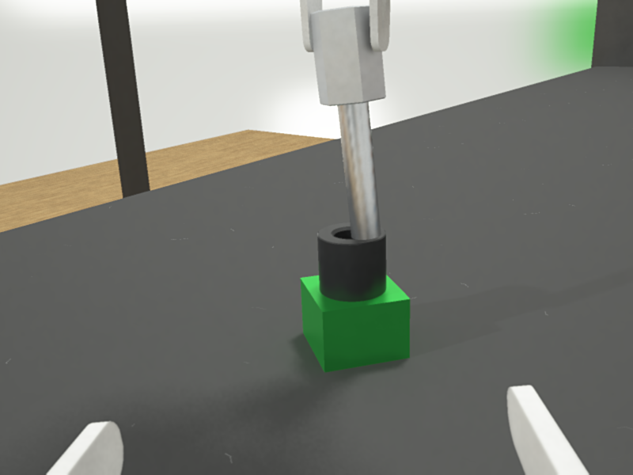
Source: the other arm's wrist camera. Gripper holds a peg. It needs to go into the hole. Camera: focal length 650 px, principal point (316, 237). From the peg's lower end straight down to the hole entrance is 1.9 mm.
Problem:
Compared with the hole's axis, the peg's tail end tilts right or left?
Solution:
left
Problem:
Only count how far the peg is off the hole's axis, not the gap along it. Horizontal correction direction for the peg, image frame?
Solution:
left
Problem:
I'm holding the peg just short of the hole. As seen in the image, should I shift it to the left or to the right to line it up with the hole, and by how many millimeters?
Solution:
To the left, 6.0 mm
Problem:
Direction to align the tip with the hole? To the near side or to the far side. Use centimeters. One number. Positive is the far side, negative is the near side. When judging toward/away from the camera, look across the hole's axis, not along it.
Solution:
0.92
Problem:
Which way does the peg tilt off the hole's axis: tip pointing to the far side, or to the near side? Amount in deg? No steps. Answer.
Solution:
3 degrees to the near side
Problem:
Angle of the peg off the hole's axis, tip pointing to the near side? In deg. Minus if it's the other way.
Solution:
3
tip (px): (366, 235)
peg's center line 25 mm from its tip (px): (359, 173)
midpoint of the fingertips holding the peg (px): (345, 51)
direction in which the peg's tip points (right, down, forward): [0.12, 0.95, 0.28]
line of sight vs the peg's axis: 74 degrees
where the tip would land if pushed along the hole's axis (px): (366, 239)
